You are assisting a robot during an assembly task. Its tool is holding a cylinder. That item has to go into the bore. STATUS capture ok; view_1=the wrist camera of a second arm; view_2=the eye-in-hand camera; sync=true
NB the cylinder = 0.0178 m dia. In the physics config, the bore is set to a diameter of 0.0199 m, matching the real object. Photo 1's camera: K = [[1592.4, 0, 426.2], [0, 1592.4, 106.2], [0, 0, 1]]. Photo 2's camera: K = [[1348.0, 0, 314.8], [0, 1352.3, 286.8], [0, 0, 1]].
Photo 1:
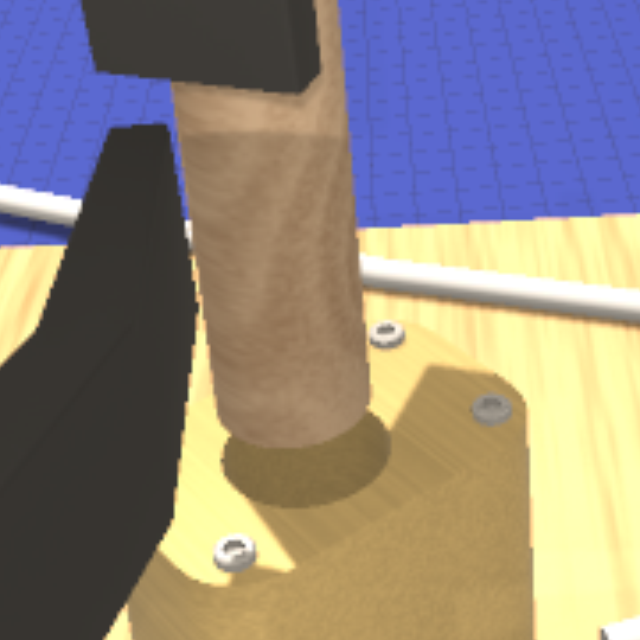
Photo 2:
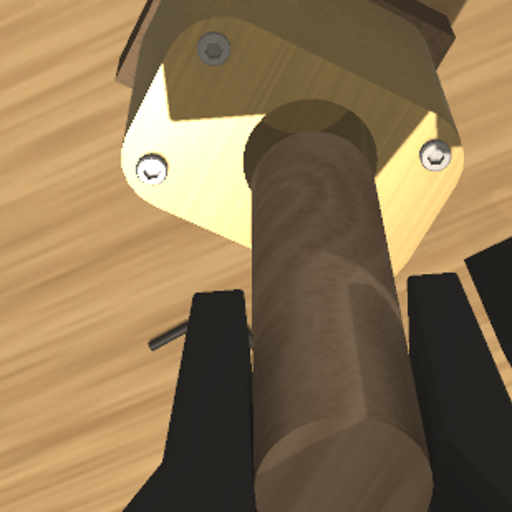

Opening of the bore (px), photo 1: (306, 450)
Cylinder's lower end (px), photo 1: (293, 398)
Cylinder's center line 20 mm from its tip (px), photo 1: (277, 250)
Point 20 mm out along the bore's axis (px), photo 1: (290, 307)
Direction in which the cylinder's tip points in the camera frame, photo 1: [0.05, 0.89, 0.45]
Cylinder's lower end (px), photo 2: (313, 189)
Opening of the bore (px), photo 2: (310, 162)
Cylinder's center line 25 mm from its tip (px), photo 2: (321, 275)
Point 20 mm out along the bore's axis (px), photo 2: (317, 224)
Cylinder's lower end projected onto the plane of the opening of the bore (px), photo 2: (310, 167)
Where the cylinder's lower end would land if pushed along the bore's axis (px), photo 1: (299, 449)
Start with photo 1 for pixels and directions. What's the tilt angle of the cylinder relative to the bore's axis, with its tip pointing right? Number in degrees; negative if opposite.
0
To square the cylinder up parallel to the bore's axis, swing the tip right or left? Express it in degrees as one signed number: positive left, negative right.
0
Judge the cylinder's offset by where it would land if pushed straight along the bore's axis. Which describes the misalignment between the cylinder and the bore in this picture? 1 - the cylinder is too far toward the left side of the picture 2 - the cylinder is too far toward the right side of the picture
1
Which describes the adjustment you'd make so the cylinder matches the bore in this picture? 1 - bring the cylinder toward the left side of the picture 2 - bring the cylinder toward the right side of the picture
2
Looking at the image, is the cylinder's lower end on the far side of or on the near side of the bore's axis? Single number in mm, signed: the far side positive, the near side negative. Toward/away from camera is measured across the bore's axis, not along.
0.4
